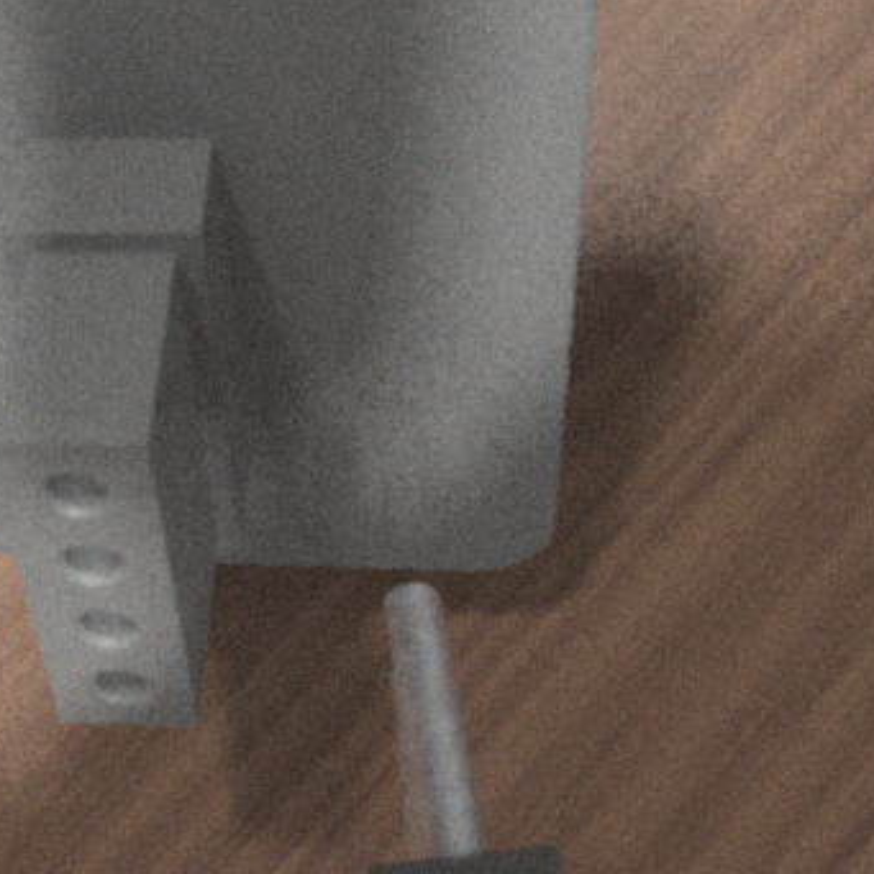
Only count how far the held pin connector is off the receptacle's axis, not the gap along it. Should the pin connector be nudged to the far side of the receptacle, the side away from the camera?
Yes

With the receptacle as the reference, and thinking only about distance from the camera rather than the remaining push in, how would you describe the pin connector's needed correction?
Further from the camera

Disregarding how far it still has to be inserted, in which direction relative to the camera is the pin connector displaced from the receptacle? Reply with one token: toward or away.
toward

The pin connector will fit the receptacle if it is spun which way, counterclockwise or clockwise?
clockwise

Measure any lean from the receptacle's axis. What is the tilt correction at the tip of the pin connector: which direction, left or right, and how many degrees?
Right, 8.1°

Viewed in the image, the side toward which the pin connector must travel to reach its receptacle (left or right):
Left
